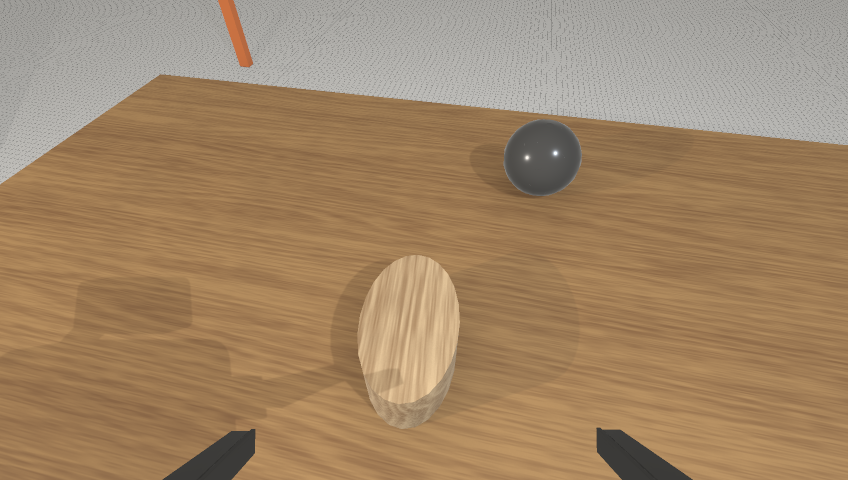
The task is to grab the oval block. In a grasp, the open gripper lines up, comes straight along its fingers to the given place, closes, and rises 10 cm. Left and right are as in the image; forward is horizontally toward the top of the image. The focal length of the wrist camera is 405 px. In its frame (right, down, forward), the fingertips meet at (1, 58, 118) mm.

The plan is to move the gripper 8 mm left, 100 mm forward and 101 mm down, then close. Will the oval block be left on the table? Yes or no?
Yes

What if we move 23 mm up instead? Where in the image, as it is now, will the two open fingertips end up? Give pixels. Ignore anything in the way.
(227, 412) and (623, 410)

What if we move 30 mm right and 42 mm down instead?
(373, 477) and (644, 476)
